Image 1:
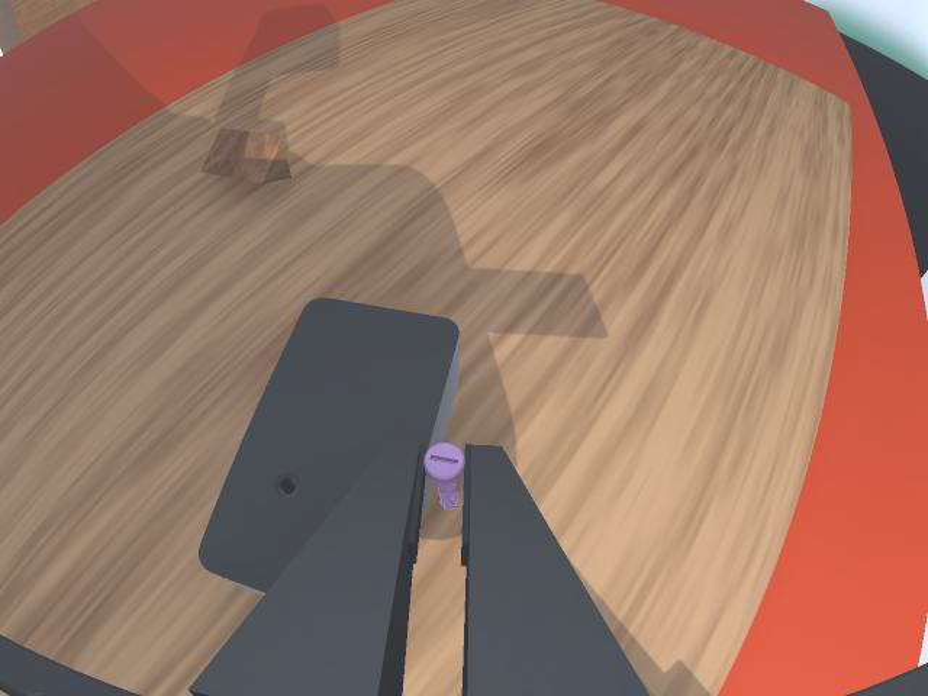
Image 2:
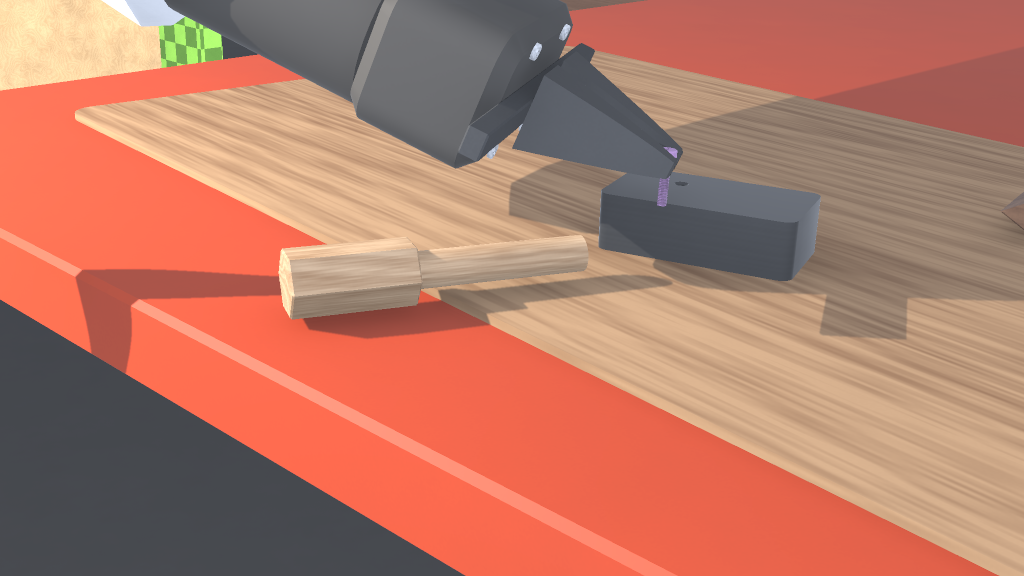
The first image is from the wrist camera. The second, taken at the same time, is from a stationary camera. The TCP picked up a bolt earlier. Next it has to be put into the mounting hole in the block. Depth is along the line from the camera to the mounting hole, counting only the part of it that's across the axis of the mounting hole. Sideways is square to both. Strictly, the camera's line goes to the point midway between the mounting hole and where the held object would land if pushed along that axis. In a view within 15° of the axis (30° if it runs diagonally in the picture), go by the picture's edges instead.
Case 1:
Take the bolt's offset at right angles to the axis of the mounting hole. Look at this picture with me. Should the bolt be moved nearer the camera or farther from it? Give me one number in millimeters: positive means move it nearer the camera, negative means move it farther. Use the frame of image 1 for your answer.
-16.2 mm

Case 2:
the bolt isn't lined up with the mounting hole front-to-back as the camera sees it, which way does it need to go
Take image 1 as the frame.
back, away from the camera

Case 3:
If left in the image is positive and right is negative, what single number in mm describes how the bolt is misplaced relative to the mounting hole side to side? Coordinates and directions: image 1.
-24.2 mm

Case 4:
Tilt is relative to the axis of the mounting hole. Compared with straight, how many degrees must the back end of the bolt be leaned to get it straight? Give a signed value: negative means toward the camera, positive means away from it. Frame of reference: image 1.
-3°
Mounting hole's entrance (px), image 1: (286, 484)
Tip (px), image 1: (449, 502)
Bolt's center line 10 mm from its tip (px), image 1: (446, 479)
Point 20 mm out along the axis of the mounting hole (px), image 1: (247, 435)
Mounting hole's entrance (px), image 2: (681, 183)
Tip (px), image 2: (661, 205)
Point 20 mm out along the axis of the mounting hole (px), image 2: (686, 122)
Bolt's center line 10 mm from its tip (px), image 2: (665, 172)
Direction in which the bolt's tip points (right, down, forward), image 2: [-0.07, 0.94, 0.34]
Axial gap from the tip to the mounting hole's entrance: 1.2 mm
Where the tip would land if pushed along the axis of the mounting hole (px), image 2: (661, 208)
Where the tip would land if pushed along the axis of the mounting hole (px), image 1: (449, 504)

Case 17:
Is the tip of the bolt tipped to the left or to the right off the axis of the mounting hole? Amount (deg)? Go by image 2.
2 degrees left

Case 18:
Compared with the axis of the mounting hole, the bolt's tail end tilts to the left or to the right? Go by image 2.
Right
